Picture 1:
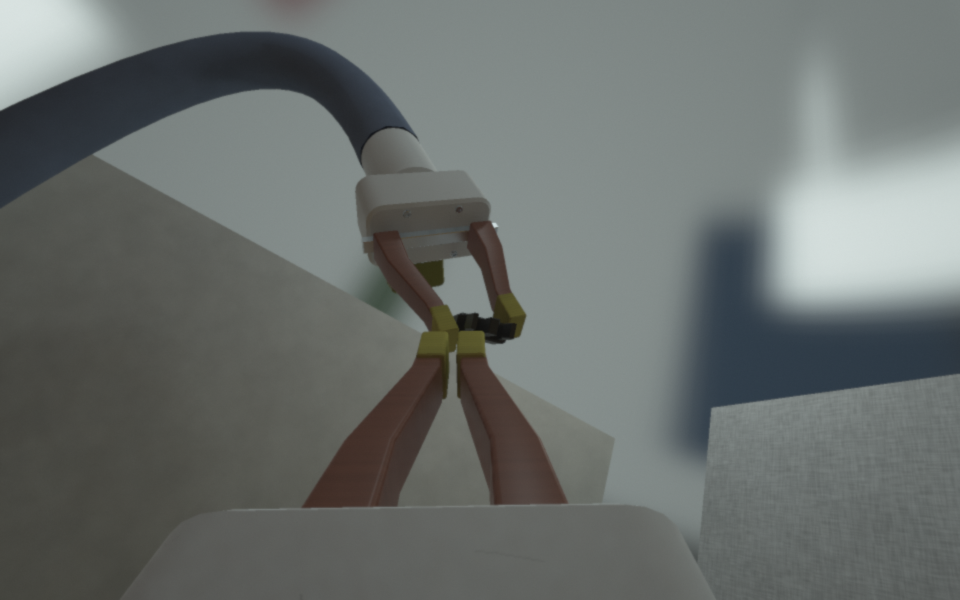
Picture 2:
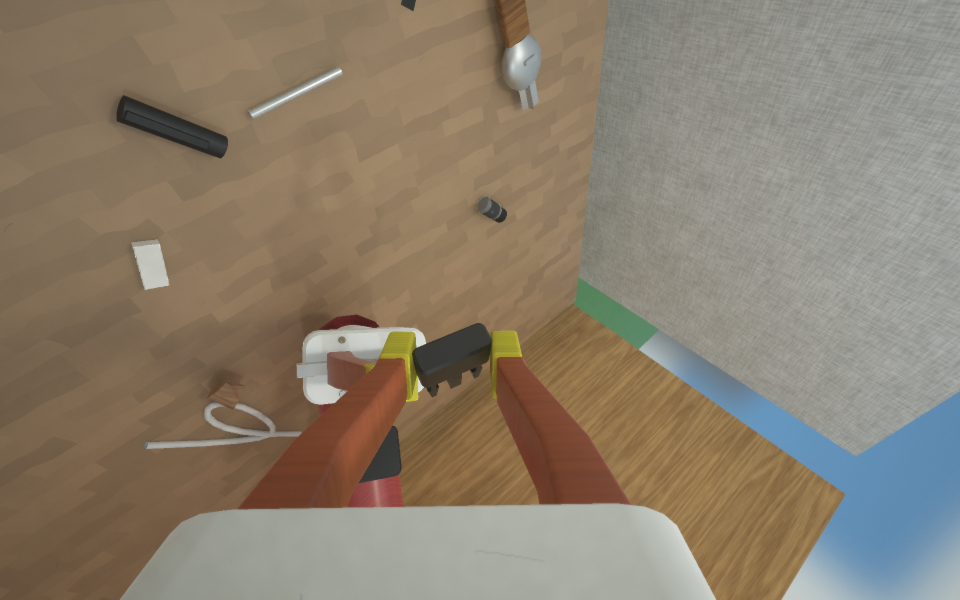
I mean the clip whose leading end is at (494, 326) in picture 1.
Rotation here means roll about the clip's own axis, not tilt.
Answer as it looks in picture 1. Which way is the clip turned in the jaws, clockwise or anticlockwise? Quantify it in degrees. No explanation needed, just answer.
25 degrees clockwise
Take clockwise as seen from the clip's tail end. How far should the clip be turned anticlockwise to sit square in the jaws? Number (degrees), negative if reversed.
-25
